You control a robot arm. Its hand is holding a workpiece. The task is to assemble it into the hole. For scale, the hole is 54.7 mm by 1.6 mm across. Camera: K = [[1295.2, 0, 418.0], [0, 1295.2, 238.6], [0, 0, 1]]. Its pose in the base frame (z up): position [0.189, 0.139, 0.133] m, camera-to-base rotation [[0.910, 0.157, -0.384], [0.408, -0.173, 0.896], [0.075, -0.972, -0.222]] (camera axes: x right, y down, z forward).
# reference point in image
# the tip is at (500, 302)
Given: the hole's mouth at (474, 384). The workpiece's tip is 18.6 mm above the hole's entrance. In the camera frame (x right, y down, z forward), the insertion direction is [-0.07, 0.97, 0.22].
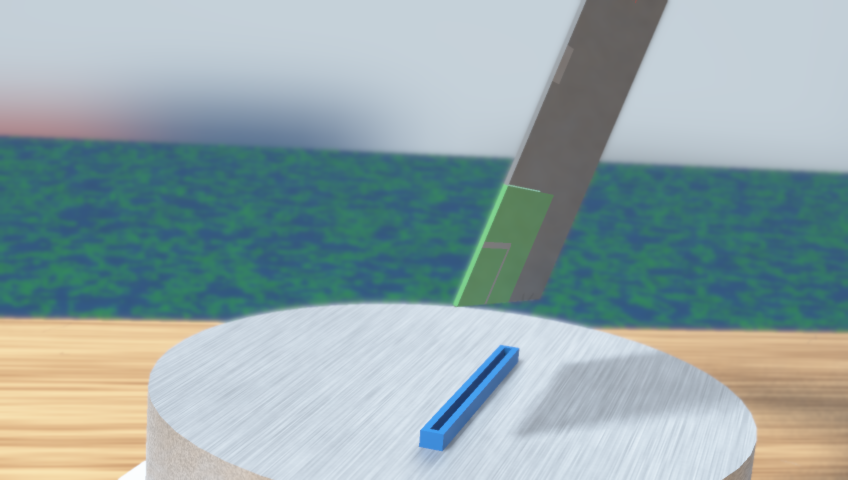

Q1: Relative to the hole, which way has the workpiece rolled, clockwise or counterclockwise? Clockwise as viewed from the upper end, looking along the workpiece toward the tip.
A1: Clockwise

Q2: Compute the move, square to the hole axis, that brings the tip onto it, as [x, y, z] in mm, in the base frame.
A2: [-4.8, 3.1, 0.0]

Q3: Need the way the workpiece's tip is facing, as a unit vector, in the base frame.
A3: [-0.25, -0.20, -0.95]

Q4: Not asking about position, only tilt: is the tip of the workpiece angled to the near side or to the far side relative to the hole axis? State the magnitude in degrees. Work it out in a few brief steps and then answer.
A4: If it were straight, the workpiece would be seen about 75° from end-on
It's seen about 82° from end-on
Its upper end leans 82 - 75 = 7° to the far side, so its tip points to the near side
Answer: 7° to the near side

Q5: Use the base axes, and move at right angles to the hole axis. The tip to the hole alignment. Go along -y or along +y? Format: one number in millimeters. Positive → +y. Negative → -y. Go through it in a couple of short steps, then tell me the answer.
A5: Move right ≈ -3.5 mm, along [0.94, 0.34, 0.00]
Move to the far side ≈ 4.5 mm, along [-0.34, 0.94, 0.00]
y: -3.5 × 0.34 + 4.5 × 0.94 = 3.0 mm
Answer: +3.0

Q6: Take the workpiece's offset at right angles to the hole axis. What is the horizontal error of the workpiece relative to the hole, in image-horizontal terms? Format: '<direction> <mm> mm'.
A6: right 3.5 mm

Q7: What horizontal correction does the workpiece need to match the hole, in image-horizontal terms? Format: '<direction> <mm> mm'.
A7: left 3.5 mm

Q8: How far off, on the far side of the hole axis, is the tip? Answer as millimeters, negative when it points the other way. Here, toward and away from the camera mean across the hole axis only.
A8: -4.5

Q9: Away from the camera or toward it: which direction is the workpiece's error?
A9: Toward the camera.

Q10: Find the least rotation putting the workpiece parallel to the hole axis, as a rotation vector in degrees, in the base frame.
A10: [12, -15, 0]

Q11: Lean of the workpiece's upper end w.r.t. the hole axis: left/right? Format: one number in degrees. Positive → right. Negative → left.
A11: +18

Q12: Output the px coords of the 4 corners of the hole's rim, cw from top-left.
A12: (503, 348), (511, 349), (439, 429), (431, 427)

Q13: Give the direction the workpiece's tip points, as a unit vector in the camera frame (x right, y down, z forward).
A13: [-0.38, 0.92, 0.12]

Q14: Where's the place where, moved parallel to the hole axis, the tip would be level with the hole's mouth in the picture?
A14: (491, 394)

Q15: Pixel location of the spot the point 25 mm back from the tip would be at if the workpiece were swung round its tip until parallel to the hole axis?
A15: (512, 174)
